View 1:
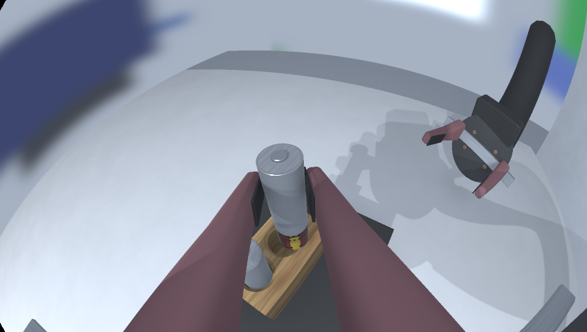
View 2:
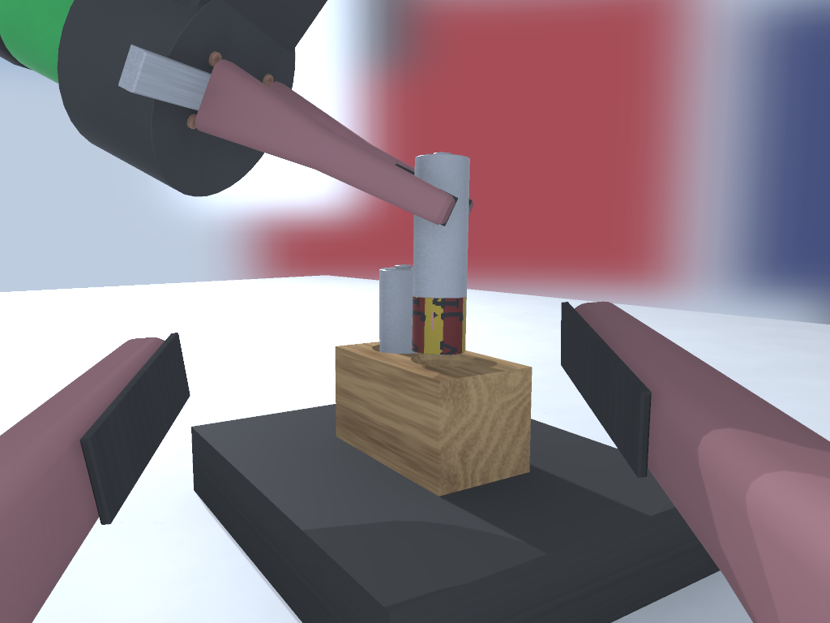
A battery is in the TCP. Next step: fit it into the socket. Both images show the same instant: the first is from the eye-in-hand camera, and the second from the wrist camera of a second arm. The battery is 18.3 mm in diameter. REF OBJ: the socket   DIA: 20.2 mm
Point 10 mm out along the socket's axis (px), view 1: (281, 232)
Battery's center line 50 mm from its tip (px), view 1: (283, 183)
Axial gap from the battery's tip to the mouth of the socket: 4 mm
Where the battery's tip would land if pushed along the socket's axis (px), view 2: (438, 363)
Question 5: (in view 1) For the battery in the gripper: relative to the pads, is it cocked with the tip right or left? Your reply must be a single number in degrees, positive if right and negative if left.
2
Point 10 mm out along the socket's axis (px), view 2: (445, 331)
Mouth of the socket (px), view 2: (445, 359)
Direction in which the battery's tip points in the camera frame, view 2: [-0.02, 1.00, 0.09]
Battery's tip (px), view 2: (438, 351)
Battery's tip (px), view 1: (293, 236)
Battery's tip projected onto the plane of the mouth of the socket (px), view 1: (294, 239)
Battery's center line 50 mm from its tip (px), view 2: (441, 203)
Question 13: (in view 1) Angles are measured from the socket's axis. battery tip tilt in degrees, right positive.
2
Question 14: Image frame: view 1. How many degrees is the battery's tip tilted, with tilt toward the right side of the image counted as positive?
2°
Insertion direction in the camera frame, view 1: [0.03, 0.72, 0.69]
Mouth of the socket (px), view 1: (282, 239)
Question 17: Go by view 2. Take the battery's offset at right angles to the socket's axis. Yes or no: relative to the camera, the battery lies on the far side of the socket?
No
